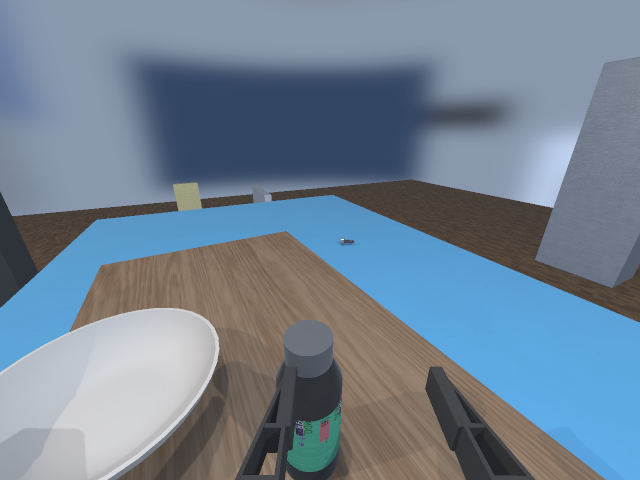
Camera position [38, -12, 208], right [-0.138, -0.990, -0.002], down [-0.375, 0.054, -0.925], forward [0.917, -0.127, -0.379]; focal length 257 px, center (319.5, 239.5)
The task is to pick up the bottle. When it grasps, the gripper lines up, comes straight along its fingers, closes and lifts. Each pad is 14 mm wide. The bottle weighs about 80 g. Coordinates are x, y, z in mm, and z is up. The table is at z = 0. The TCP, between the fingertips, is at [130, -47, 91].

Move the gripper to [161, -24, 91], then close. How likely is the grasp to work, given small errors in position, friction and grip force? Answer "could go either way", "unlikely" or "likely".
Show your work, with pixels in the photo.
Open fingertips: [258, 339] and [366, 339]
Their height above the table: 91 mm
Way in: clear.
The fingers overlap it by 25 mm from their tips.
Width at the pads: 29 mm
Once gripped, the pads press on it about 25° from head-on.
Weight: about 80 g
Center of mass: [310, 405]
The pads can hold that.
Answer: likely
